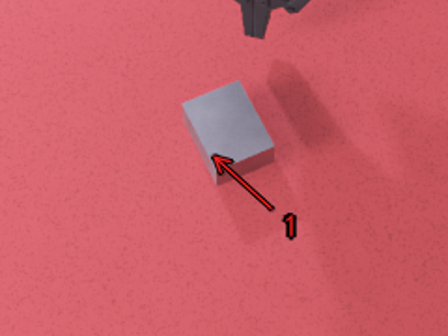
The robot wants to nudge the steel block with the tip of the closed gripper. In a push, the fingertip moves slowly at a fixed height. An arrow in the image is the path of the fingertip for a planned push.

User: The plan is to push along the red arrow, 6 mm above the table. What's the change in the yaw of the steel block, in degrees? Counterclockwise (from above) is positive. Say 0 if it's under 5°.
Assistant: -31
